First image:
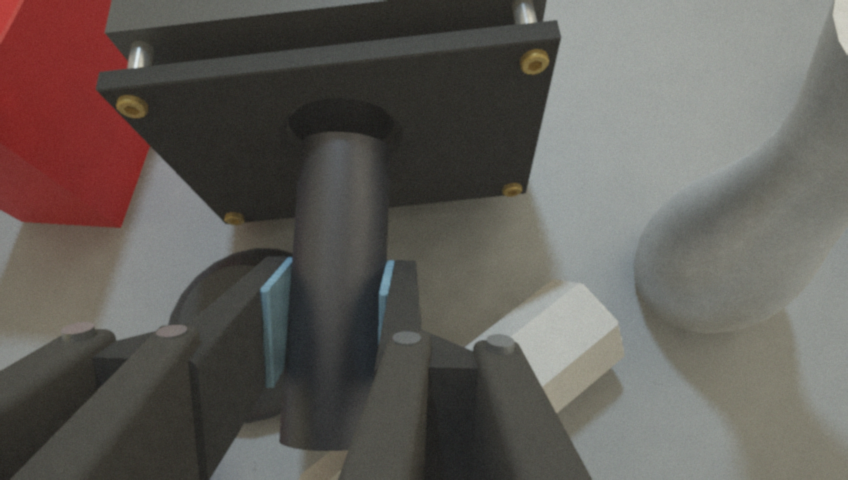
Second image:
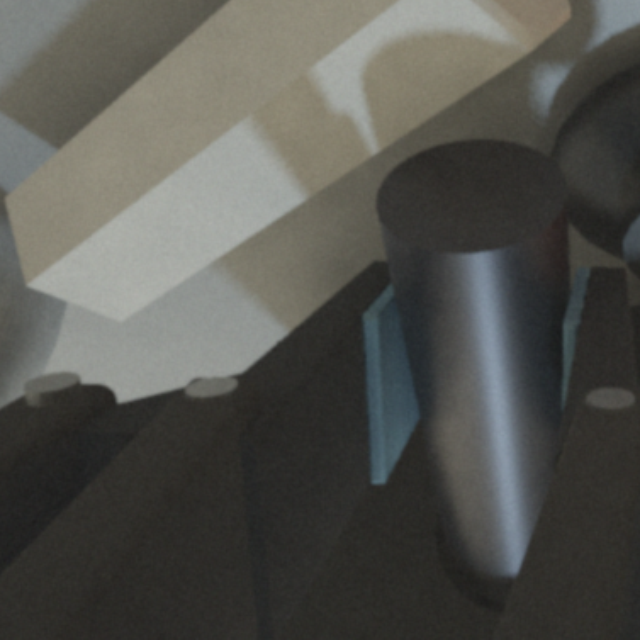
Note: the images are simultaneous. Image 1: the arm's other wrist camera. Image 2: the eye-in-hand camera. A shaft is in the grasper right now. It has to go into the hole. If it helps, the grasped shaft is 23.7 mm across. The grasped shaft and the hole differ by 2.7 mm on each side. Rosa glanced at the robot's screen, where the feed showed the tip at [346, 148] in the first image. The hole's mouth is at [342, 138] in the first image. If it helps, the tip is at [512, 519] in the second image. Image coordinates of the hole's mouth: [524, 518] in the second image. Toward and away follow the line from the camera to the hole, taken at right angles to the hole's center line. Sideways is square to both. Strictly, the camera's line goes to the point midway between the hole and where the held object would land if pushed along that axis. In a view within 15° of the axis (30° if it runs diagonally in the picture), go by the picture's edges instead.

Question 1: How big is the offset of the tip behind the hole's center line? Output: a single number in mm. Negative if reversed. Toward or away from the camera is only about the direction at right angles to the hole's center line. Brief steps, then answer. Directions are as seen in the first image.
The first image: tip at [346, 148], hole at [342, 138]
The second image: tip at [512, 519], hole at [524, 518]
Let g be the gap along the axis, d the offset away from the first image's camera, and s the offset to the right in the first image
s ≈ 1.0 mm
In the first image it looks 2.7 mm out along the axis: 0.82 g + 0.58 d = 2.7
In the second image it looks -2.0 mm across the axis (right is positive): 0.65 d - 0.76 s = -2.0
Solving: g = 4.6 mm, d = -1.9 mm
So: -1.9
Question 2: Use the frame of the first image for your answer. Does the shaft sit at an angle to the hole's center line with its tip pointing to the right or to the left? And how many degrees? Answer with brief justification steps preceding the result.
Tip at [346, 148]
50 mm back along its center line: [335, 341]
If it were straight, that would be at [350, 335]
The difference has a component of 16.1 px to the left
At about 4.28 px/mm, that's 16.1 / 4.28 = 3.8 mm
Its rear end leans asin(3.8 / 50) = 4° that way, so its tip points to the right
So: 4° right
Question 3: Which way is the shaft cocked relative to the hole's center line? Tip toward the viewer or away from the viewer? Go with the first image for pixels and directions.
Toward
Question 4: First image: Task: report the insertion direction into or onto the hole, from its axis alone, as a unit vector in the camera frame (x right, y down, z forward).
[-0.08, -0.91, 0.40]
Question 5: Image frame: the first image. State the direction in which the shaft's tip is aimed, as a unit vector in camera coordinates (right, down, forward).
[0.03, -0.99, 0.17]
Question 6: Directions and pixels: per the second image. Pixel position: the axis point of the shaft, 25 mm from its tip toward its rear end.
[501, 432]
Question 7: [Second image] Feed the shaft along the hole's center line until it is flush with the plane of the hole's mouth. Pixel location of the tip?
[517, 528]
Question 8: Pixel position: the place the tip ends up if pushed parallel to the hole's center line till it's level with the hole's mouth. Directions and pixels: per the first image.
[345, 133]
